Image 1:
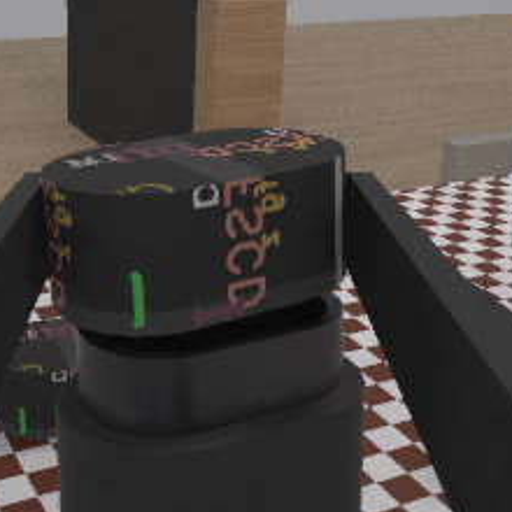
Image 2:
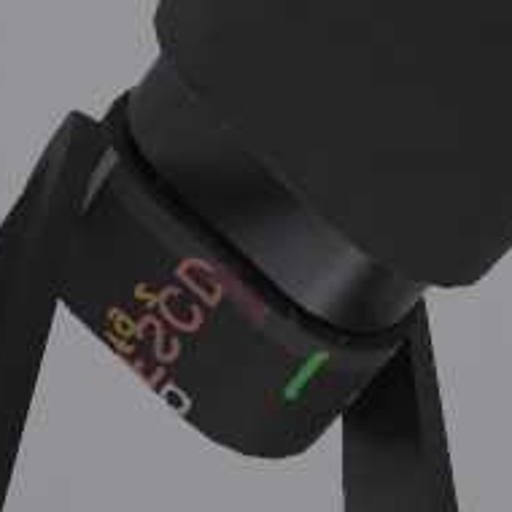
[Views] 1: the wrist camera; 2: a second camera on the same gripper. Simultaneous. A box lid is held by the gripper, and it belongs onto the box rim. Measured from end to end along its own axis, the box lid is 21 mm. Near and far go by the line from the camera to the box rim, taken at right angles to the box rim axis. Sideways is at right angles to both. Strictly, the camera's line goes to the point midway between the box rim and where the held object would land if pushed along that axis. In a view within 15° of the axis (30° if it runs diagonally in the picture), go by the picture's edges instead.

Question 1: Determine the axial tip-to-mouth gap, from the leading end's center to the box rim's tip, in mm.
3.7 mm
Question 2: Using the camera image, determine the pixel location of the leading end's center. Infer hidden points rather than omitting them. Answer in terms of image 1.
(201,283)
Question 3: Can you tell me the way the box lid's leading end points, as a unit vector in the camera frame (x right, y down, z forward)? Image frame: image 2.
[0.54, -0.76, -0.37]
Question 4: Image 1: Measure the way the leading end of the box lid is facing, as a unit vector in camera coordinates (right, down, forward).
[0.04, 0.97, 0.24]
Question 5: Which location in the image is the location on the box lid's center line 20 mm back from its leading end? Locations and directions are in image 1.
(196,163)
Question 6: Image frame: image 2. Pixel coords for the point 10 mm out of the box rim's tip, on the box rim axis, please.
(231,245)
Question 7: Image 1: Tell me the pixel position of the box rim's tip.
(212,311)
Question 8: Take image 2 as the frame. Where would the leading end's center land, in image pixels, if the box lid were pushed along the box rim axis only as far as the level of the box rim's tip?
(284,184)
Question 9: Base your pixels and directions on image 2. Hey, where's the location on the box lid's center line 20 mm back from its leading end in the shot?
(194,305)
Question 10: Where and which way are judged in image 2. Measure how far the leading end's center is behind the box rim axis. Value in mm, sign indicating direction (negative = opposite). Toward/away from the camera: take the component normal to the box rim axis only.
3.4
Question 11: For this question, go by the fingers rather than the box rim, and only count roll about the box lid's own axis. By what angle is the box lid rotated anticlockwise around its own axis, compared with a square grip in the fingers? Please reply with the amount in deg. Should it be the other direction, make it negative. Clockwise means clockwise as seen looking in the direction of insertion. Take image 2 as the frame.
28.8
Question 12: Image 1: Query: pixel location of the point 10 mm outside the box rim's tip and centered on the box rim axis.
(211,251)
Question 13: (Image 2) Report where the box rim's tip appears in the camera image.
(273,193)
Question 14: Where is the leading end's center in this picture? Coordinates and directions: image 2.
(269,203)
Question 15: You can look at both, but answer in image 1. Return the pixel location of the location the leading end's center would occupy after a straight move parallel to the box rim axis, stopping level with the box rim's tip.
(201,304)
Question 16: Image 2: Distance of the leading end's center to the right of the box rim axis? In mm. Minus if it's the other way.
0.4
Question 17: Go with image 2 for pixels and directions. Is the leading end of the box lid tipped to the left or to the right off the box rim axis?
left
